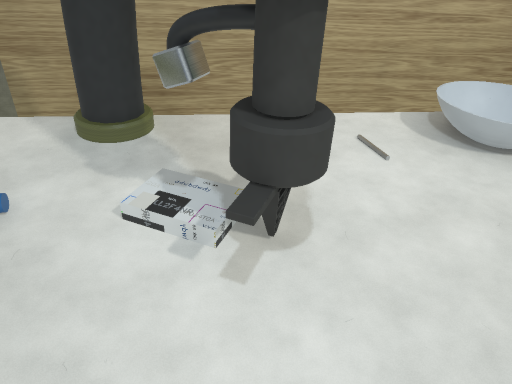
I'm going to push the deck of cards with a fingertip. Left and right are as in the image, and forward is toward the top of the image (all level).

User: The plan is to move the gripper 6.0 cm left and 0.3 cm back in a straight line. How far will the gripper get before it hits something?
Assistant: About 3.4 cm
